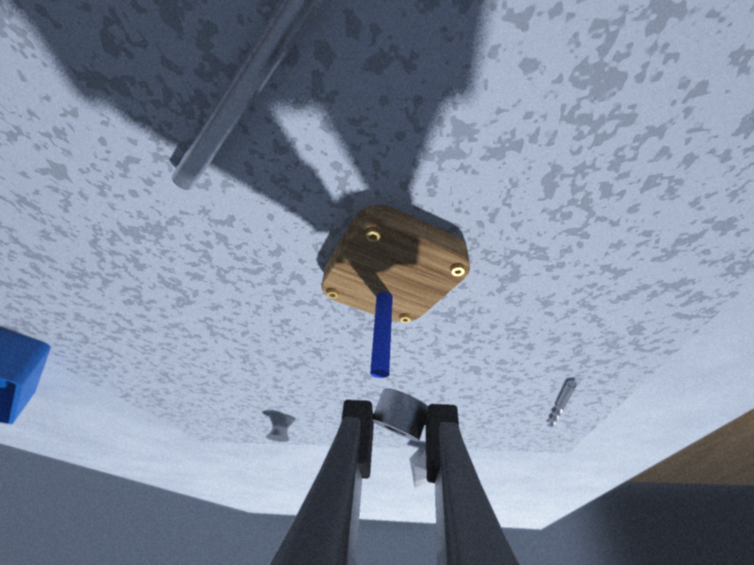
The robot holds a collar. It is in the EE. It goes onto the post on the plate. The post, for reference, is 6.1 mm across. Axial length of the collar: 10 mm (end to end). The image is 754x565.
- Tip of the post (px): (379, 374)
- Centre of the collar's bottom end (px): (406, 398)
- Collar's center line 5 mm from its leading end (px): (400, 415)
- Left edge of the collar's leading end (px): (383, 389)
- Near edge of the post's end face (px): (379, 369)
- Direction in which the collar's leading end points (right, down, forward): [0.38, -0.81, 0.44]
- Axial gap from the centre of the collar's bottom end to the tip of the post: 7.1 mm
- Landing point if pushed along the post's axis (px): (406, 376)
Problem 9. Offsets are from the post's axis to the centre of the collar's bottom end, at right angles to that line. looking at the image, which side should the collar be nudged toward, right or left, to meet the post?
left
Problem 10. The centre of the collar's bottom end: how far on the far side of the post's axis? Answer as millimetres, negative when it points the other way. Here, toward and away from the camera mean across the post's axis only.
+0.8
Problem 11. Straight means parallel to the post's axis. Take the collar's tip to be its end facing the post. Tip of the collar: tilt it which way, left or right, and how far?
19° to the left
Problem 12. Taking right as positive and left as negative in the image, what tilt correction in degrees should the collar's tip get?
-19°
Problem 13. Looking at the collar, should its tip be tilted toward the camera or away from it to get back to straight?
away
